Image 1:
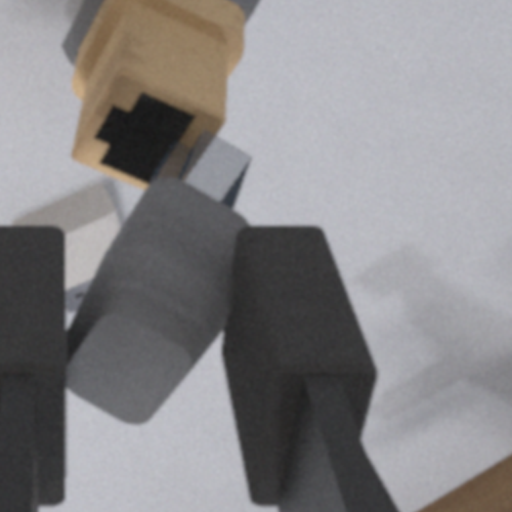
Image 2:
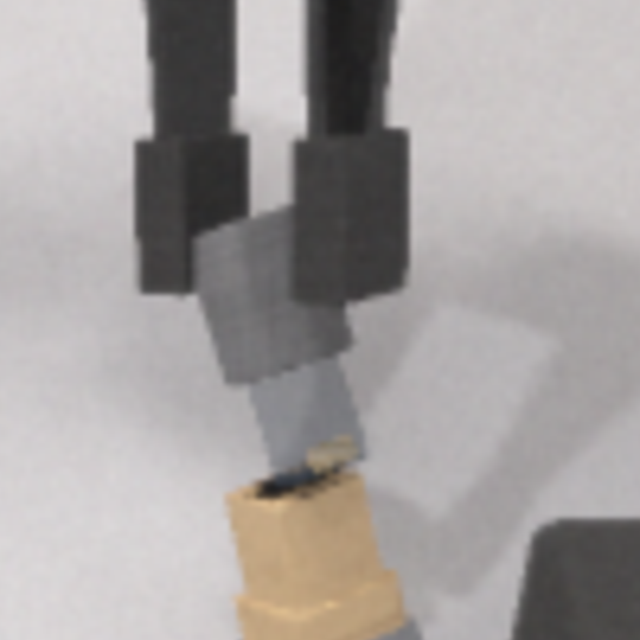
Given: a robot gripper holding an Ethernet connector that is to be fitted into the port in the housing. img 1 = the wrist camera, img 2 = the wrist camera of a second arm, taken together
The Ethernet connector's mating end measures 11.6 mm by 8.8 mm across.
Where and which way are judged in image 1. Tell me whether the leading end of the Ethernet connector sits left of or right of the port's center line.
right
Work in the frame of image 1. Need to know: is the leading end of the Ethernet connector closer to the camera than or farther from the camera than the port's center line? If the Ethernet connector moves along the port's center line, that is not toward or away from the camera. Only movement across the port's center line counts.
farther
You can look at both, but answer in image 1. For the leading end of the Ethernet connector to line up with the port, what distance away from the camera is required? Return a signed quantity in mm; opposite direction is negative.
-2.8
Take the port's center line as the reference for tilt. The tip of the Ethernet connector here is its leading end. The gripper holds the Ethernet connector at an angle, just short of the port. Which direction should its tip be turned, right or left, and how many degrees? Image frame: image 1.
Left, 11 degrees
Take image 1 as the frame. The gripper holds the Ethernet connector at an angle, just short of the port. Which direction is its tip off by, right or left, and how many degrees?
Right, 11 degrees
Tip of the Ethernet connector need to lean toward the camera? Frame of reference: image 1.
Yes
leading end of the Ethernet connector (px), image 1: (204, 176)
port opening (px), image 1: (146, 140)
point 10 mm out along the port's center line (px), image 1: (139, 192)
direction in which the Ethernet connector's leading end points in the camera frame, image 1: [0.32, -0.60, 0.73]
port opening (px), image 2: (292, 483)
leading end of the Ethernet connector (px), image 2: (323, 471)
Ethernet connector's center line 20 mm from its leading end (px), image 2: (280, 333)
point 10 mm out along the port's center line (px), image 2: (277, 417)
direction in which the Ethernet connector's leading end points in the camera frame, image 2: [0.32, 0.94, 0.12]
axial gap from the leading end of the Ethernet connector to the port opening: 2.6 mm
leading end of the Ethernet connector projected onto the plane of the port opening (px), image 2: (327, 489)
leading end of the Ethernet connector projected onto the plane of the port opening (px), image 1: (205, 162)
